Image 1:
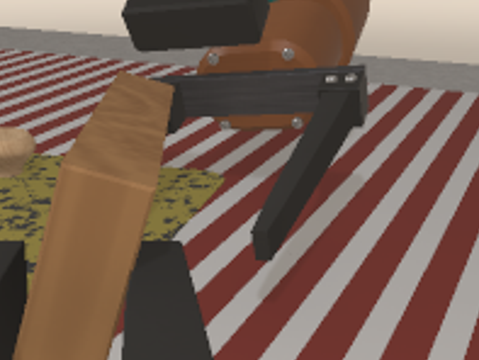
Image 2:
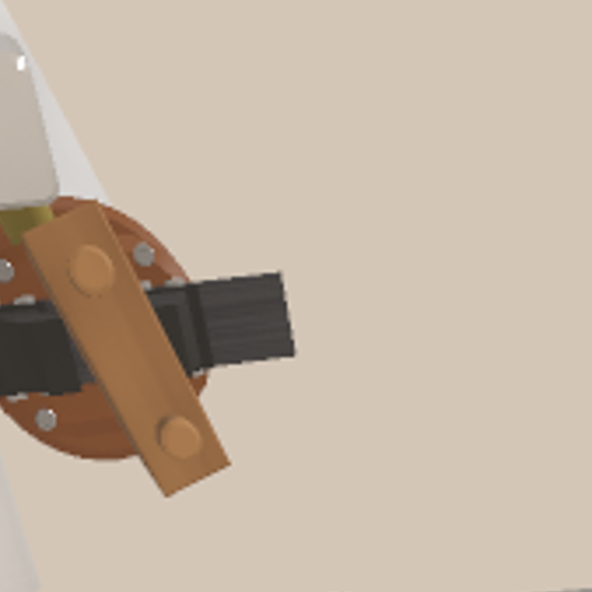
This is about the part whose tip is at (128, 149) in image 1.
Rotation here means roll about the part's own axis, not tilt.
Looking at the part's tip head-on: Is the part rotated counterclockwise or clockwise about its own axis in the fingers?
Counterclockwise
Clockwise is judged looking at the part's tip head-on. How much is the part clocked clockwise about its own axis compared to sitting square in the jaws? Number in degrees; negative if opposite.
-16
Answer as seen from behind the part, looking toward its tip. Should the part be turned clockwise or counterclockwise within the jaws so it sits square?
Counterclockwise
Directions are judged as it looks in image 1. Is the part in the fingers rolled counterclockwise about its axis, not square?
No
